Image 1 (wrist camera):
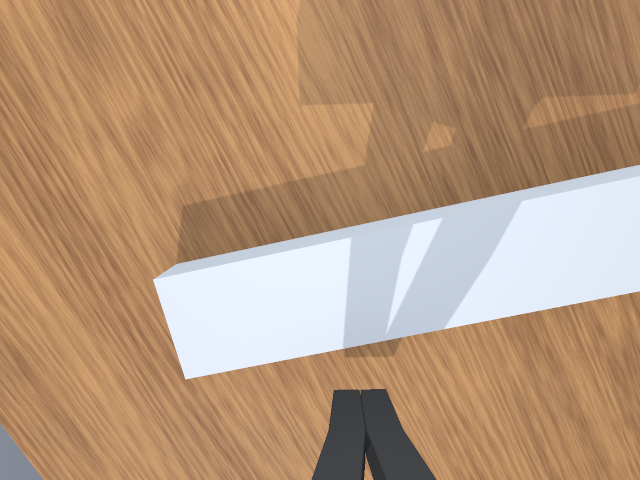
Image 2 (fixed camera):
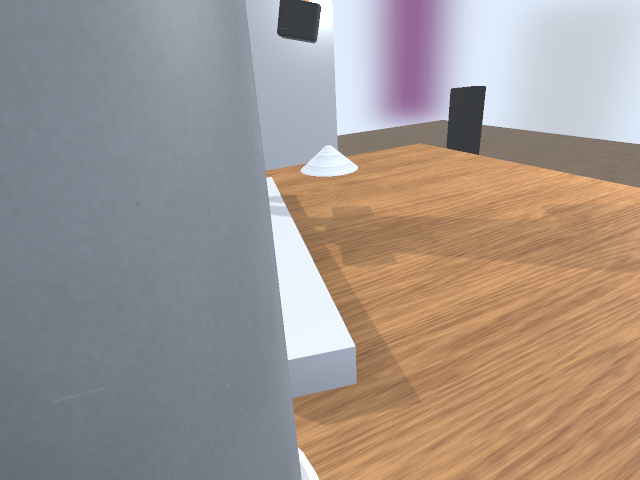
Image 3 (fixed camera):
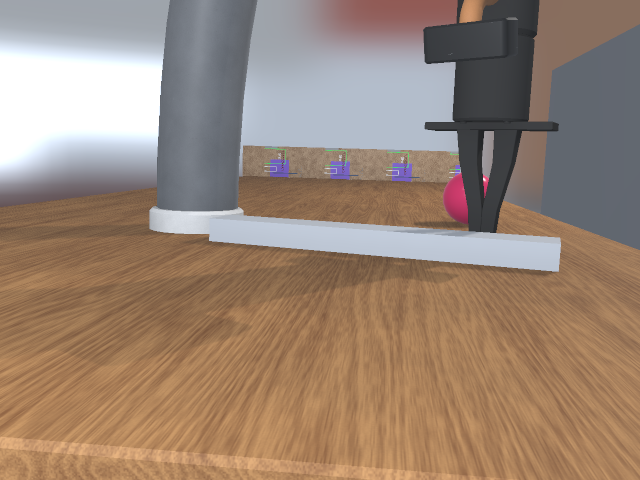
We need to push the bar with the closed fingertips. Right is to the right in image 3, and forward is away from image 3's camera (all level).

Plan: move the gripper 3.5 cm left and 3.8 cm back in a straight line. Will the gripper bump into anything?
Yes
